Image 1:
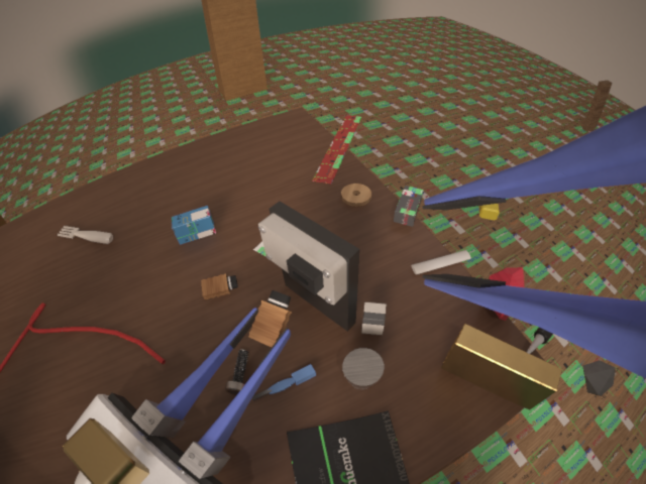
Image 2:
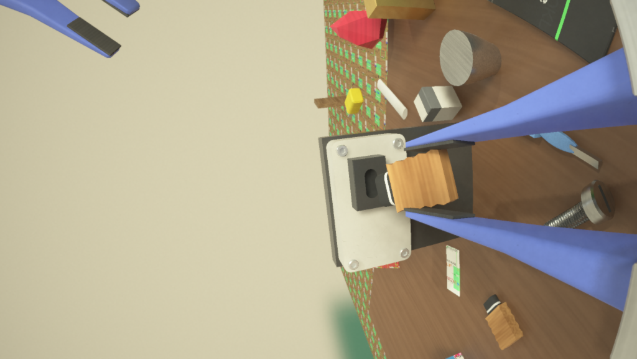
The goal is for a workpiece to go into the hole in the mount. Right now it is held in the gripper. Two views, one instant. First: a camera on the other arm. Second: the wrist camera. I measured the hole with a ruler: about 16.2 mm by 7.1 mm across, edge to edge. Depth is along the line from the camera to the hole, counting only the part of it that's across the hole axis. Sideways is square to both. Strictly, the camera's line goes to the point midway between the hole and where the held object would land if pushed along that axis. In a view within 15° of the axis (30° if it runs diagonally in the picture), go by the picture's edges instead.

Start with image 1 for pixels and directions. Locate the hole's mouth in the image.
[300, 278]
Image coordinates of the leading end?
[281, 293]
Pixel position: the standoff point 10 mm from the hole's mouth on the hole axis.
[291, 286]
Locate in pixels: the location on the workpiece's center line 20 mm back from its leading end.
[271, 319]
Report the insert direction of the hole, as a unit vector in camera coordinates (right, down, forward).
[0.67, -0.57, 0.48]
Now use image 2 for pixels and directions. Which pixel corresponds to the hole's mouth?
[371, 183]
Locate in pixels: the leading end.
[381, 190]
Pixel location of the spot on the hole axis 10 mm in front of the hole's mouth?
[378, 187]
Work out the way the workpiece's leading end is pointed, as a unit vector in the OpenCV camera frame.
[-0.55, 0.20, 0.81]
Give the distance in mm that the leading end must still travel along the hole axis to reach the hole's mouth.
19.6 mm
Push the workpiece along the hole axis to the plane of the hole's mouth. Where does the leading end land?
[368, 183]
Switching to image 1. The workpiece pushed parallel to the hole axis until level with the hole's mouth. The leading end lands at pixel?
[300, 276]
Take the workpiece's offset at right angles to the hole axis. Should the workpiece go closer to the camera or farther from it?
Farther
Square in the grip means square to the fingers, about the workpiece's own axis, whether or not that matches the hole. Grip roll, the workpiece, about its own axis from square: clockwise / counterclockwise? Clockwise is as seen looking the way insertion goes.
Counterclockwise
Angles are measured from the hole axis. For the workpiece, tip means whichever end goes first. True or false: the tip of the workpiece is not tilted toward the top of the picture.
False
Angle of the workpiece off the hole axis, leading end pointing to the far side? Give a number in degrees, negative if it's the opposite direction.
-16.0
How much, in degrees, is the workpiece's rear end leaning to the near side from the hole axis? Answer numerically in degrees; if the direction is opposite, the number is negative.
-16.0
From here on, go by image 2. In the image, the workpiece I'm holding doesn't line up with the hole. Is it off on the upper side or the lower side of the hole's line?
lower
